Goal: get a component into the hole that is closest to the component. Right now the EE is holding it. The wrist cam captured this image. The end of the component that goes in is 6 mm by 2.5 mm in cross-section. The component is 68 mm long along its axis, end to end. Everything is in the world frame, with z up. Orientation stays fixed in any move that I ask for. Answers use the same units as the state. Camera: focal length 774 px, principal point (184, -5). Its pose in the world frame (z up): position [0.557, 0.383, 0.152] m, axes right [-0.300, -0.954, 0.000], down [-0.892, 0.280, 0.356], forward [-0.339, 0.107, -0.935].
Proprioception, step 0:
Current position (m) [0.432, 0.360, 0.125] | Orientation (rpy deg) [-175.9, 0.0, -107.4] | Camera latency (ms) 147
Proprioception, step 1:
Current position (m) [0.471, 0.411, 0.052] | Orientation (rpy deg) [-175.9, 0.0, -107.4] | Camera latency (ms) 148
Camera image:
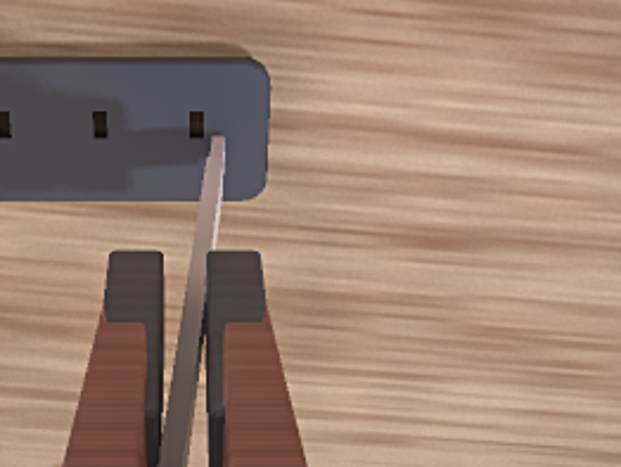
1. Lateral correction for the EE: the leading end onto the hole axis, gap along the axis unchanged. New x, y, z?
[0.477, 0.414, 0.052]
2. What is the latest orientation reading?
[-175.9, 0.0, -107.4]
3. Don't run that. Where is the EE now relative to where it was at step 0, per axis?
[0.039, 0.051, -0.073]
